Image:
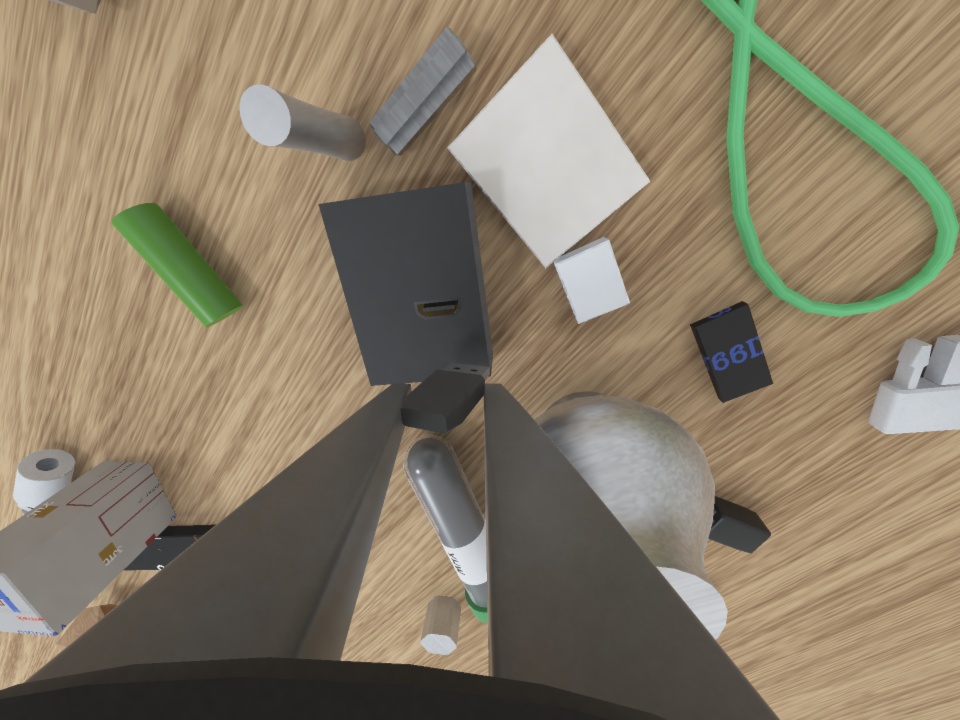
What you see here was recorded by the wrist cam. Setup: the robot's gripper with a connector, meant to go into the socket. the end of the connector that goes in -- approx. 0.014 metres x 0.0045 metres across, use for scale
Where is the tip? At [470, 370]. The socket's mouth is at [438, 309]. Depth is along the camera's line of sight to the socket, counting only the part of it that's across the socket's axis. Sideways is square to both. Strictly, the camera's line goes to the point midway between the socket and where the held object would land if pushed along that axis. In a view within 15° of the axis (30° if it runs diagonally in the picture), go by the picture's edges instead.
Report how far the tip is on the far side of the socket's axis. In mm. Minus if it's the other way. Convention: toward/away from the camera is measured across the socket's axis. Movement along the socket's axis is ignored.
+14.0

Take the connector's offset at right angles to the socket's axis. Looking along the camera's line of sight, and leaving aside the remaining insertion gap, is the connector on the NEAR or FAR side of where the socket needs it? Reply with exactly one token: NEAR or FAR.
FAR

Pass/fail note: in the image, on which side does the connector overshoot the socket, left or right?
Right

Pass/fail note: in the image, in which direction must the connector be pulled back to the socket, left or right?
Left

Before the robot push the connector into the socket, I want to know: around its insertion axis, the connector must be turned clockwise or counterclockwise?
Counterclockwise

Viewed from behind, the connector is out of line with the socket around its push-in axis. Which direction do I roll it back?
Counterclockwise

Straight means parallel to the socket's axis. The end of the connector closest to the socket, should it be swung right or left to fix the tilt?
It should be swung left.

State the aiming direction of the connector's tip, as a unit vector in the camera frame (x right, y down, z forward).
[0.37, -0.38, 0.84]

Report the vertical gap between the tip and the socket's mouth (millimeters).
7.3 mm

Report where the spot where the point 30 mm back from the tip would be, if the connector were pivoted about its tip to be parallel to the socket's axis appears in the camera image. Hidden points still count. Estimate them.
[459, 420]

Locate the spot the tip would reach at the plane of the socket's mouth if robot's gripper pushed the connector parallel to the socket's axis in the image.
[473, 361]

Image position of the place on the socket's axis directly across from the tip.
[434, 315]
